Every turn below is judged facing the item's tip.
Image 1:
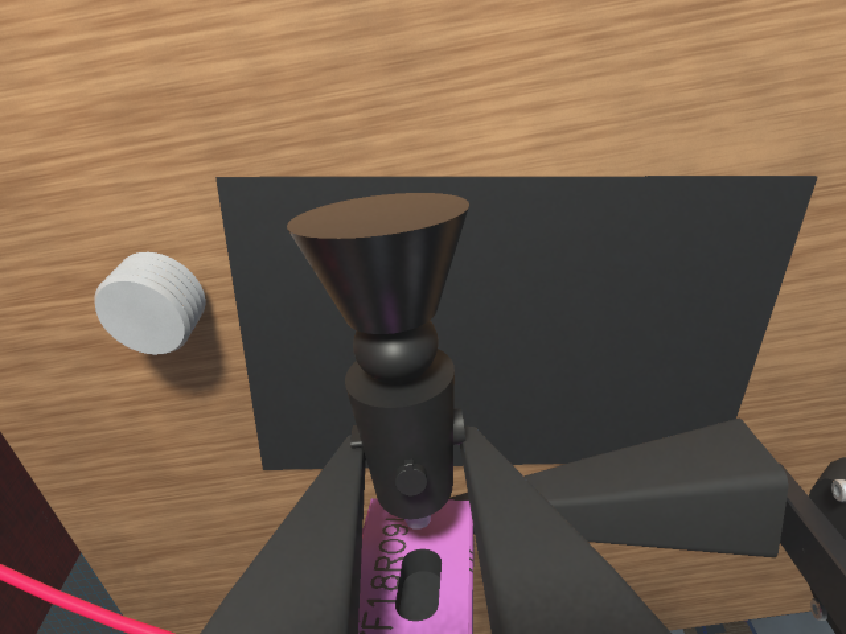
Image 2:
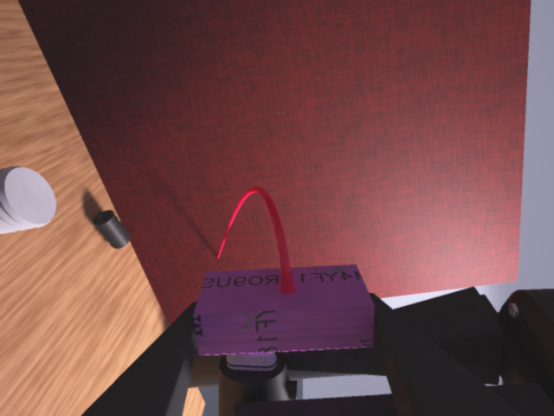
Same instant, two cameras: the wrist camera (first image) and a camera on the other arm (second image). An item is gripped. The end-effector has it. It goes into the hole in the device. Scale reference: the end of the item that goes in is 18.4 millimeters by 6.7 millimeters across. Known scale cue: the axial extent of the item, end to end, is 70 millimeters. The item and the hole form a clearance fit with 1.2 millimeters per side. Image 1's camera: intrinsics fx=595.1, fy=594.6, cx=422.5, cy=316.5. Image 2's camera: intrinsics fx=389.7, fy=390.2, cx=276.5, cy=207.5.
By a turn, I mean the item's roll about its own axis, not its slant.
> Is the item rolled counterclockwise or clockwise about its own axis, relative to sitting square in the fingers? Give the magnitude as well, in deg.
0°
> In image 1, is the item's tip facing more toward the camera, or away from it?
away
